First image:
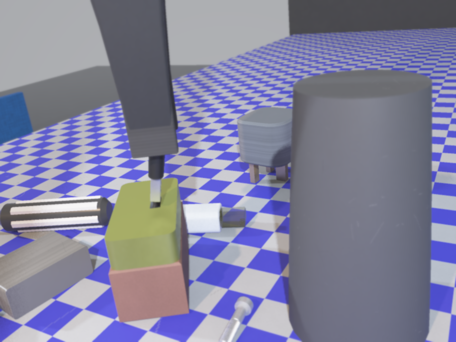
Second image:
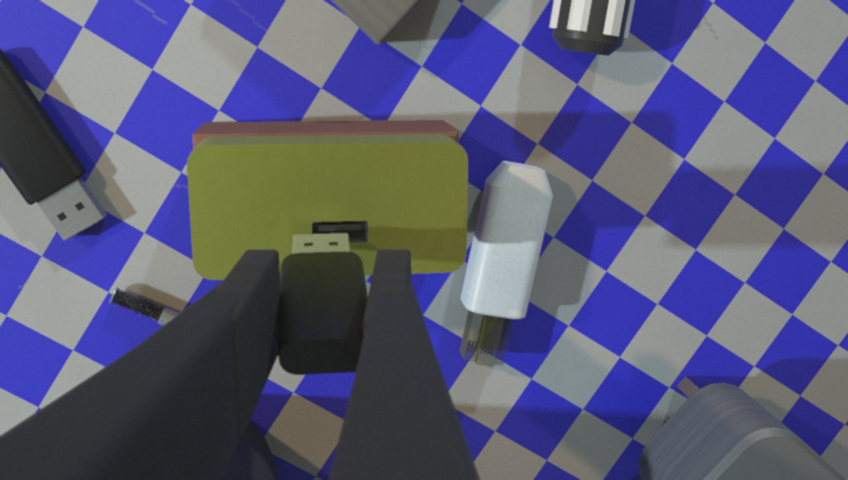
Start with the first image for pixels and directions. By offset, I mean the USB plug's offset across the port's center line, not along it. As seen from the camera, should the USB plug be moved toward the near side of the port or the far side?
far
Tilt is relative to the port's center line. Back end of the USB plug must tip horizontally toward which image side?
Left
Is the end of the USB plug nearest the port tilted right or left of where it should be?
left
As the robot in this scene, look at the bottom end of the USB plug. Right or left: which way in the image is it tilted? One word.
left
